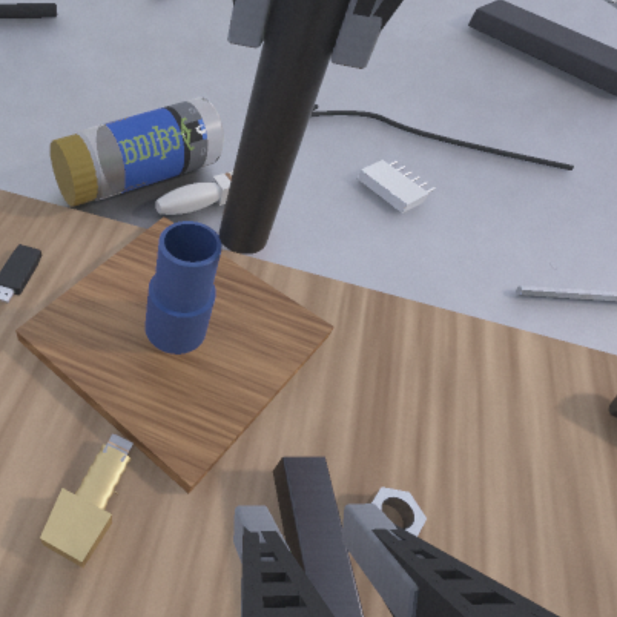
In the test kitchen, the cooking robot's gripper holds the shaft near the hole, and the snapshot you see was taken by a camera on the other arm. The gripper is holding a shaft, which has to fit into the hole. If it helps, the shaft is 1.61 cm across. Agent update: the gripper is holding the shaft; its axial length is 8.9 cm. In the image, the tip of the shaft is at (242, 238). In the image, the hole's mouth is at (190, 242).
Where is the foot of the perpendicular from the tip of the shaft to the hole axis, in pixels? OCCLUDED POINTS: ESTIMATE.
(191, 236)

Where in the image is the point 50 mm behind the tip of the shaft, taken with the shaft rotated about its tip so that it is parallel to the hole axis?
(282, 100)

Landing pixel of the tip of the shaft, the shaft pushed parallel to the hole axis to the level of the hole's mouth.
(240, 244)
